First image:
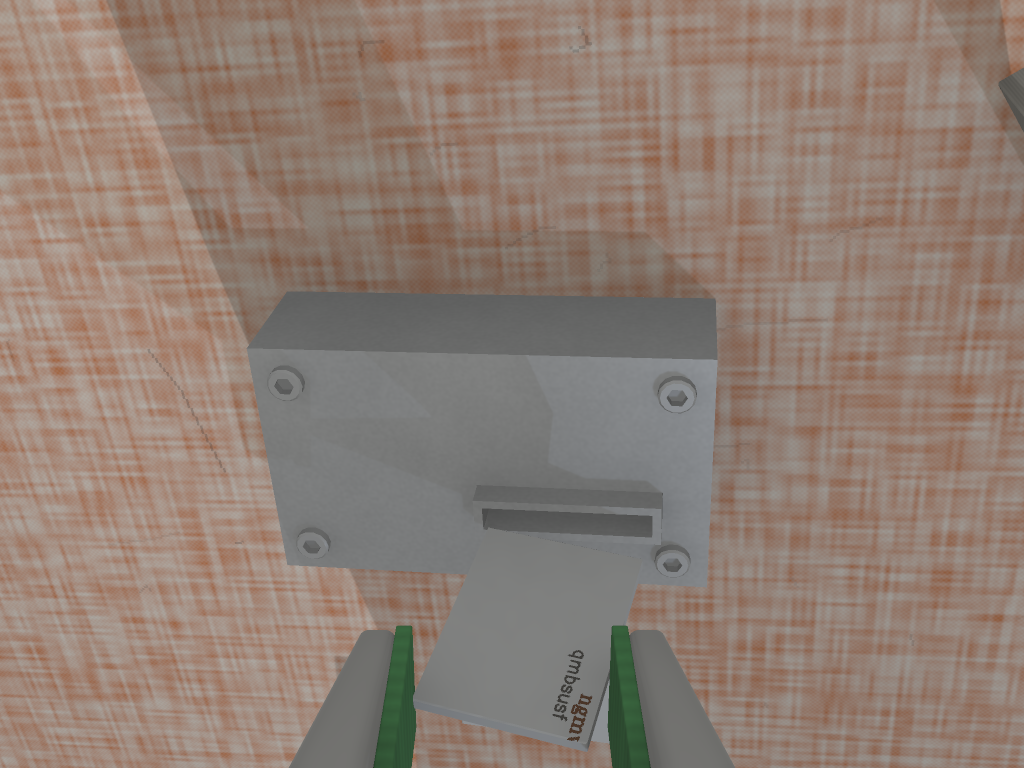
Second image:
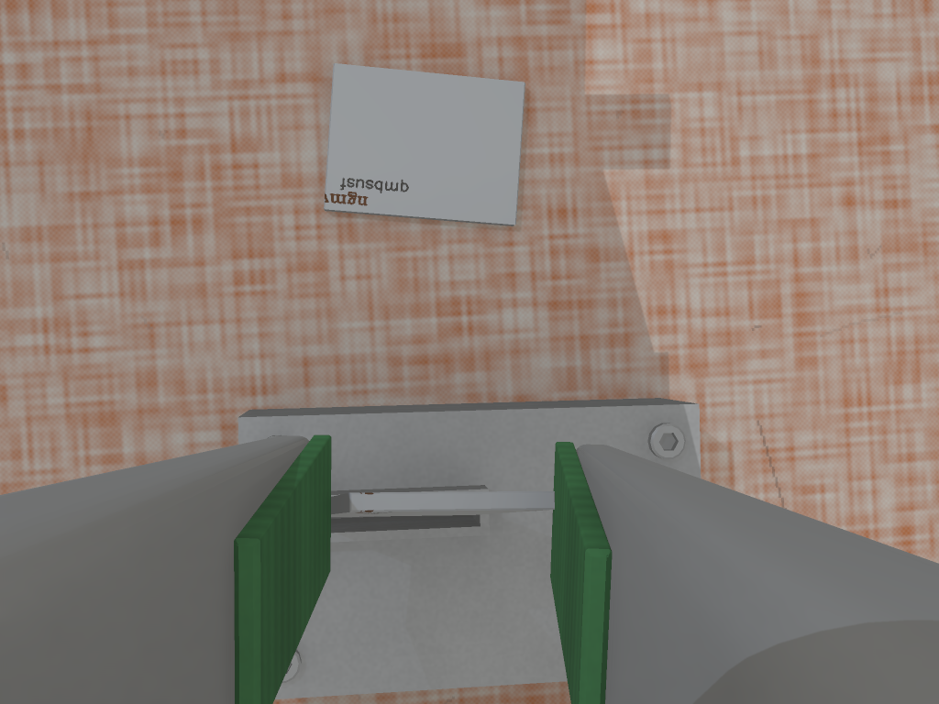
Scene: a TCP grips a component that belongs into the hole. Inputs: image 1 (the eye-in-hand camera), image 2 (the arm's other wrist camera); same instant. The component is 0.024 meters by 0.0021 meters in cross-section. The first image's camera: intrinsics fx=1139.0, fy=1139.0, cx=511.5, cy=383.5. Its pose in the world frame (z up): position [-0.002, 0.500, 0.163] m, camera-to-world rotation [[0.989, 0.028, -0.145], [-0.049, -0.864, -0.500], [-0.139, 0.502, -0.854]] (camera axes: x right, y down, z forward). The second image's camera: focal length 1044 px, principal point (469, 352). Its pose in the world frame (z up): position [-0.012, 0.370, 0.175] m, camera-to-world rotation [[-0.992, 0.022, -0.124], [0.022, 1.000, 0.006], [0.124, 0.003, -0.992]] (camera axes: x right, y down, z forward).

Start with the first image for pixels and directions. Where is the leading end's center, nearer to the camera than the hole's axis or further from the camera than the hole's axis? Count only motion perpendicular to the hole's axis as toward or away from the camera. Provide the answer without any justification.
further
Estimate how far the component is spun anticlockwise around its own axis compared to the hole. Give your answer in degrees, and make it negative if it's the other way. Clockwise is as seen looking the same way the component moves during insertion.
-2
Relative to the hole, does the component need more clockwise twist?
No.
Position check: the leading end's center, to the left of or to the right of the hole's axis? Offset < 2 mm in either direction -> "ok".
ok
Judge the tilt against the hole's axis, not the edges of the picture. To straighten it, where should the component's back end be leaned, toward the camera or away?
It should be leaned toward the camera.
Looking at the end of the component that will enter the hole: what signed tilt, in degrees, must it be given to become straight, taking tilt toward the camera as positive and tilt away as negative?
-11°
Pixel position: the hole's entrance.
(566, 522)
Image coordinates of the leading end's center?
(564, 546)
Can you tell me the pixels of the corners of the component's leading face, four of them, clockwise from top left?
(488, 526), (643, 558), (642, 567), (489, 535)
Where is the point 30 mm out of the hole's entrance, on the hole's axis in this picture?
(543, 662)
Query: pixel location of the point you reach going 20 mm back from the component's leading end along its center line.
(525, 652)
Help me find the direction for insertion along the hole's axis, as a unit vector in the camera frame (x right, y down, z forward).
[0.14, -0.50, 0.85]
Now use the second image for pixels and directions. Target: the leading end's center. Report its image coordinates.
(391, 508)
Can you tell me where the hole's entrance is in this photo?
(390, 516)
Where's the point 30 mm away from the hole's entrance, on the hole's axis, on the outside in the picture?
(403, 557)
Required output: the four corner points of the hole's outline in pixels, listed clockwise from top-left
(299, 505), (479, 498), (480, 526), (299, 534)
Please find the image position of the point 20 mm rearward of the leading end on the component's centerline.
(428, 504)
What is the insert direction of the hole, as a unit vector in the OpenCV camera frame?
[-0.12, 0.00, 0.99]
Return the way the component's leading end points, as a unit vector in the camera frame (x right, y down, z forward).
[-0.30, 0.17, 0.94]
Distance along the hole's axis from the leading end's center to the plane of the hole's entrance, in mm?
3.8 mm
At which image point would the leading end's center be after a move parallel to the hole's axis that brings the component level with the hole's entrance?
(390, 504)
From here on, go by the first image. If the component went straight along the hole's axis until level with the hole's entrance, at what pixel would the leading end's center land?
(567, 531)
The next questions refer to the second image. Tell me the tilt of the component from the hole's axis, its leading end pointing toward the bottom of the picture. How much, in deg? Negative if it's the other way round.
+10
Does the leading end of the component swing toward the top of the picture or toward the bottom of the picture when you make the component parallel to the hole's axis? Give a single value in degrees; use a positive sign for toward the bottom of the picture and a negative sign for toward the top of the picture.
-10
